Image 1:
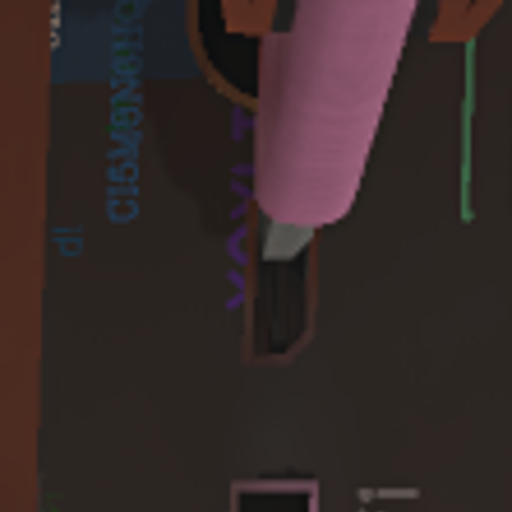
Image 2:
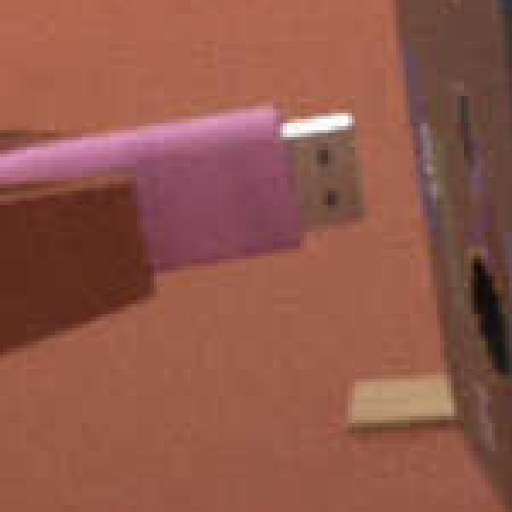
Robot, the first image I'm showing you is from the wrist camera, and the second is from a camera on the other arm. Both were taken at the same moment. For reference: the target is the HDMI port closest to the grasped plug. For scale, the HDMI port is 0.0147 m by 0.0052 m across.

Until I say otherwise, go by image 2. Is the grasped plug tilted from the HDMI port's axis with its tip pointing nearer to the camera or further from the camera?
Nearer

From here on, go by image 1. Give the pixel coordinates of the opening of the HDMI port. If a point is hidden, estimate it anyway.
[281, 281]

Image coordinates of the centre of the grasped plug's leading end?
[289, 183]

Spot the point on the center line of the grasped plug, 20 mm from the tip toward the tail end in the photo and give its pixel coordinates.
[329, 30]

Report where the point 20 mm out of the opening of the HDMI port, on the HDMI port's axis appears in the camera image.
[292, 152]

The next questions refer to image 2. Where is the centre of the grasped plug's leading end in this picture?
[356, 166]

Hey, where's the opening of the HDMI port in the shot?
[467, 141]

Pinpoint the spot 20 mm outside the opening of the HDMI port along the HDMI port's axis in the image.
[325, 173]

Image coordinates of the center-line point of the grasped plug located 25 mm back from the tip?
[172, 198]

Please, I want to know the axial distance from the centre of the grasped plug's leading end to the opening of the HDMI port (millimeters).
16 mm

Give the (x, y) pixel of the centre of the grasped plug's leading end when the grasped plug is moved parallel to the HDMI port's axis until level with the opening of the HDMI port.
[467, 141]

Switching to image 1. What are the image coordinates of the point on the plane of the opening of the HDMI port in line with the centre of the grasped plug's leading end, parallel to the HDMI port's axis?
[281, 281]
